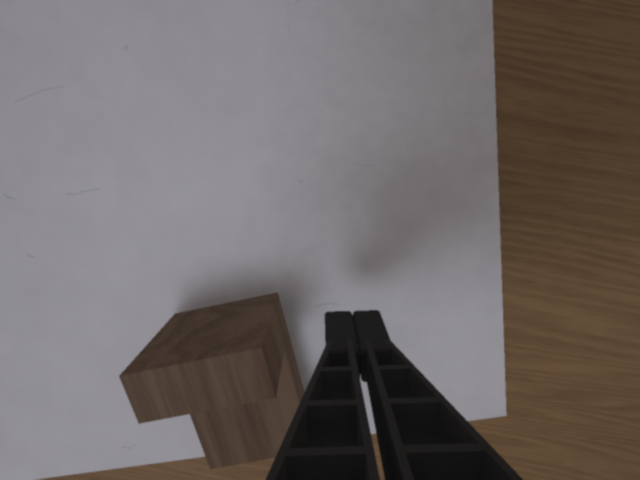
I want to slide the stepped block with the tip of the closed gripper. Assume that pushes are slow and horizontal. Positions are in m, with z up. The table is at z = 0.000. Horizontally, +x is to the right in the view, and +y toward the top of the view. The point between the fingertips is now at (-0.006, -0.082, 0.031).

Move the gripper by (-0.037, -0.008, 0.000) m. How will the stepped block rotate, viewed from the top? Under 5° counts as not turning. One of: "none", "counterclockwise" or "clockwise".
counterclockwise
